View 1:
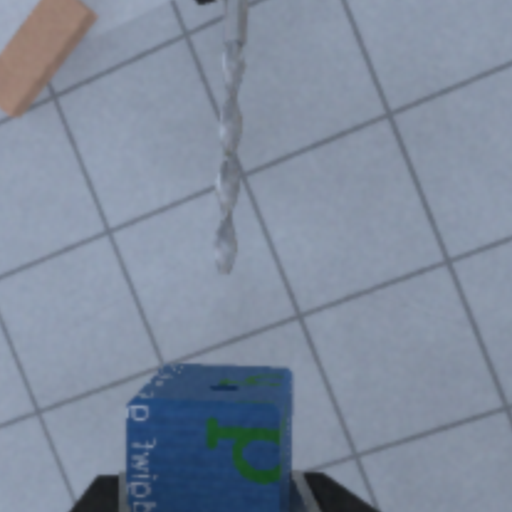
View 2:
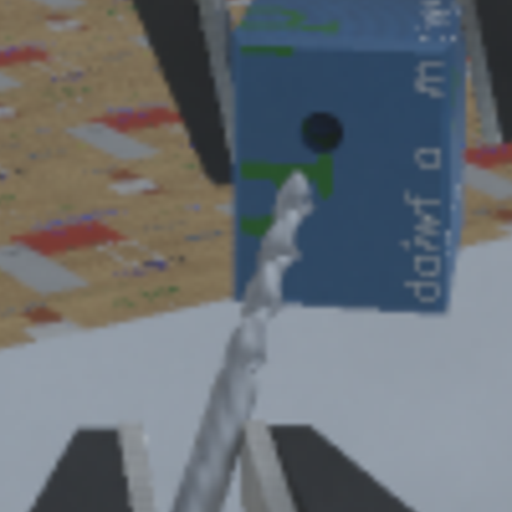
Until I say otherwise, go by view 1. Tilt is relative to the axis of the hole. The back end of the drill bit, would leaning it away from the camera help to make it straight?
No
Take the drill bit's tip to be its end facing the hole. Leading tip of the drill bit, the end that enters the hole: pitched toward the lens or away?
Toward the lens
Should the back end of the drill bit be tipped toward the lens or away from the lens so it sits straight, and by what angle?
Toward the lens, 8°
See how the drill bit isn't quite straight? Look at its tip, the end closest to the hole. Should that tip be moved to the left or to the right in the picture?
Right
